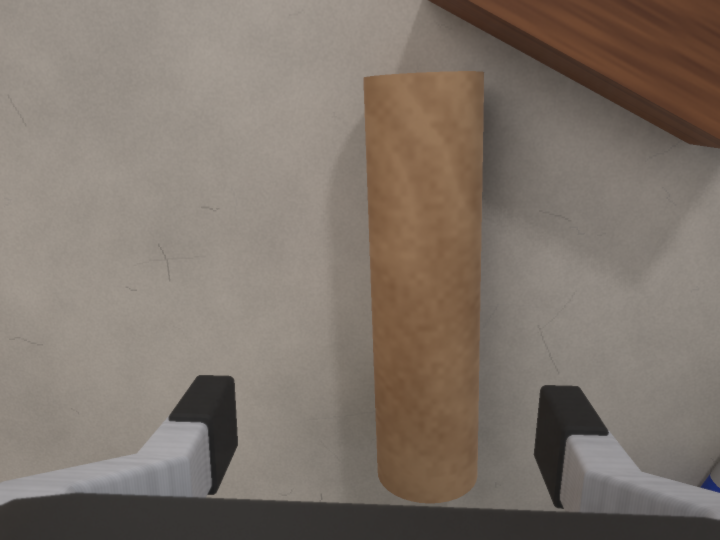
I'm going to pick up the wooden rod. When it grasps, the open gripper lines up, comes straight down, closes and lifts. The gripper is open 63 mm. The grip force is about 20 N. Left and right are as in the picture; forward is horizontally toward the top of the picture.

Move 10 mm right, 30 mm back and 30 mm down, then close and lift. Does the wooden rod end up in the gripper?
Yes

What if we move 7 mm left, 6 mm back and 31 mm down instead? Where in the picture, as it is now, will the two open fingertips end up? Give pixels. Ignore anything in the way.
(241, 373) and (479, 380)

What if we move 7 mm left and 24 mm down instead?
(231, 363) and (483, 371)

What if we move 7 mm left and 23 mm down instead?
(232, 365) and (485, 372)

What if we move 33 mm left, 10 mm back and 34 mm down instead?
(151, 380) and (379, 386)

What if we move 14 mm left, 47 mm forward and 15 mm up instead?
(113, 205) and (492, 211)
